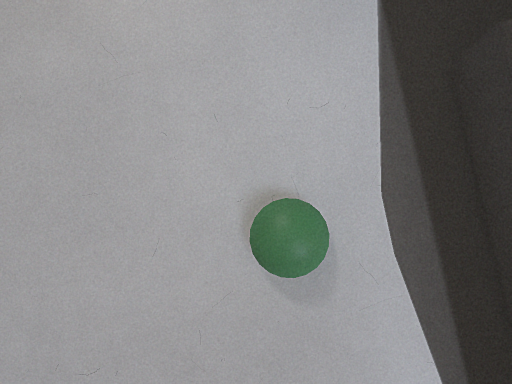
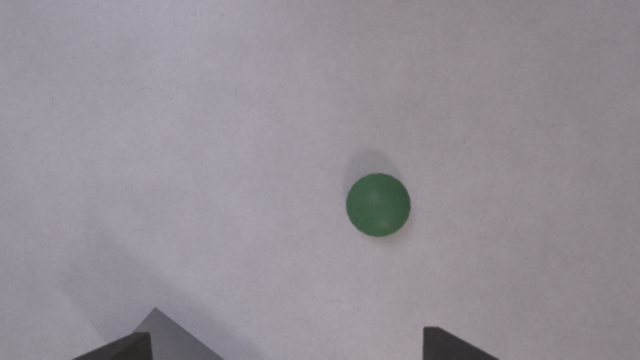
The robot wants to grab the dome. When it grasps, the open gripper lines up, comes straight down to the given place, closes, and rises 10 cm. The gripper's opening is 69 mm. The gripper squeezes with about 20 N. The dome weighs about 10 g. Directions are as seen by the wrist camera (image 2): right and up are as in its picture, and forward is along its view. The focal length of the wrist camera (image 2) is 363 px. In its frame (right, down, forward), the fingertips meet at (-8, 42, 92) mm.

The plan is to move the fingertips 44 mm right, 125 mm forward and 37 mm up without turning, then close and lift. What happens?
It slips out of the fingers as they lift.

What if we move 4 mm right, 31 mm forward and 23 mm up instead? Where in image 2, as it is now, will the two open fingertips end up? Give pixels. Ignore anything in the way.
(205, 238) and (407, 234)

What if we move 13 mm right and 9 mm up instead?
(201, 313) and (472, 308)
